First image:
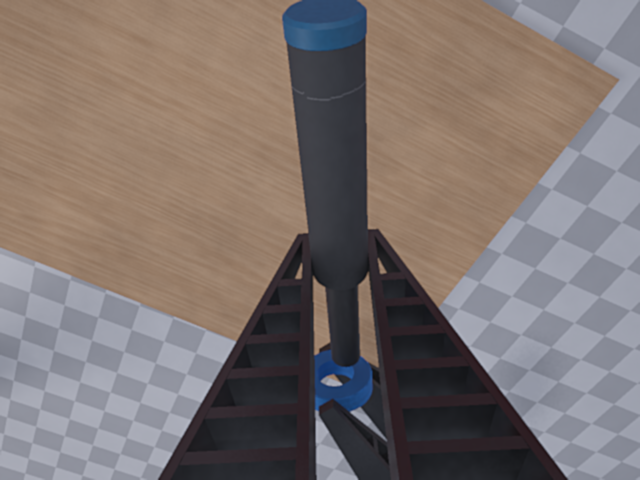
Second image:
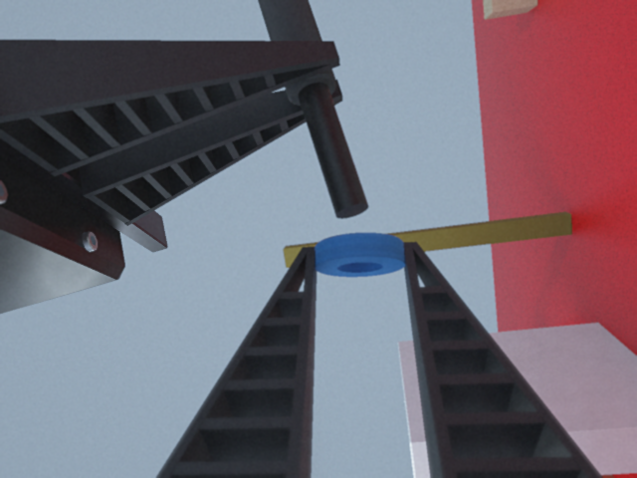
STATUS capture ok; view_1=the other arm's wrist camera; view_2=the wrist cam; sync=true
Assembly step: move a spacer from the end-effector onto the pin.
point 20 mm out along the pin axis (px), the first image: (348, 398)
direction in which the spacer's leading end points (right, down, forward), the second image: [-0.02, -0.96, 0.28]
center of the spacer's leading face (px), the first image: (335, 372)
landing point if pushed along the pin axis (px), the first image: (334, 357)
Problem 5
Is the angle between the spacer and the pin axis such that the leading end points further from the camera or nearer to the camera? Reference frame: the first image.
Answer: further
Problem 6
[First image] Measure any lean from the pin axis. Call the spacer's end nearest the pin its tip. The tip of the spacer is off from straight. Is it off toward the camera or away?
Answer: away
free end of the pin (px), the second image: (352, 211)
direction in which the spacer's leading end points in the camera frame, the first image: [-0.07, -0.88, -0.47]
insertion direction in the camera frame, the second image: [-0.28, -0.92, 0.29]
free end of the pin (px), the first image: (345, 354)
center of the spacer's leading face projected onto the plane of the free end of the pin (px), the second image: (349, 216)
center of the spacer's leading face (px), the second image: (359, 244)
